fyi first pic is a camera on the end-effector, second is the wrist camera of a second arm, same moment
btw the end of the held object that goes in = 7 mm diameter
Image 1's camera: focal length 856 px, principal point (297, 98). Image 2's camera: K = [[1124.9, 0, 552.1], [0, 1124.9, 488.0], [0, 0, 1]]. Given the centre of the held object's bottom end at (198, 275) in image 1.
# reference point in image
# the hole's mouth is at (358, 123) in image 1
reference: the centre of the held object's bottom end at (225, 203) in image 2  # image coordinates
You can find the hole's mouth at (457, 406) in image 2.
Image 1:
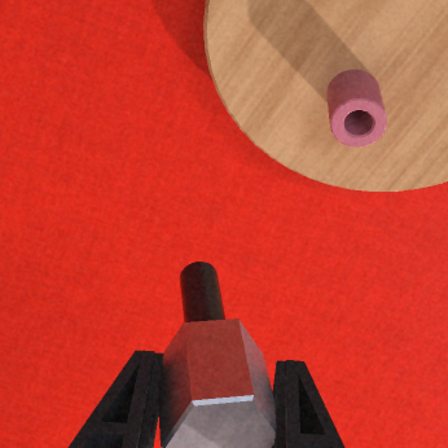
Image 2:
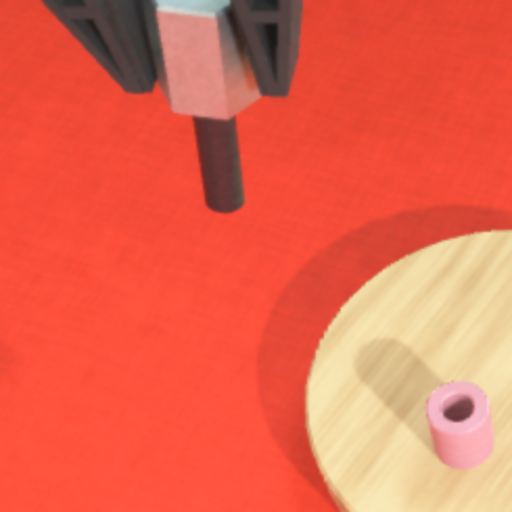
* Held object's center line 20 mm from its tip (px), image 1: (208, 343)
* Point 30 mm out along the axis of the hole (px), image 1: (370, 192)
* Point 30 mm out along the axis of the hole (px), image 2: (442, 326)
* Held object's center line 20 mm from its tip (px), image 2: (213, 109)
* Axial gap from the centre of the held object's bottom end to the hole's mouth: 62.3 mm
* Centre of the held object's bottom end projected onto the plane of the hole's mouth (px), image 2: (302, 394)
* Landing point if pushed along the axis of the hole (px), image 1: (217, 108)

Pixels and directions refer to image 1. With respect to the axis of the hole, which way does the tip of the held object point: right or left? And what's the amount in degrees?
9.4° left

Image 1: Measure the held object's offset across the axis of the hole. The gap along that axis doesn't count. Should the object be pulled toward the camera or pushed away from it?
pushed

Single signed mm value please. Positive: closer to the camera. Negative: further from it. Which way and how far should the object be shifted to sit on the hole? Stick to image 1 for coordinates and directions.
-5.8

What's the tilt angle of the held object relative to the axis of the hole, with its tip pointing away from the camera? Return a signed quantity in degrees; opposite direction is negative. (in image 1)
6.7

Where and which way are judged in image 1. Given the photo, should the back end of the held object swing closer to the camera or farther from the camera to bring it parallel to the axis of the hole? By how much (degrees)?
6.7° farther
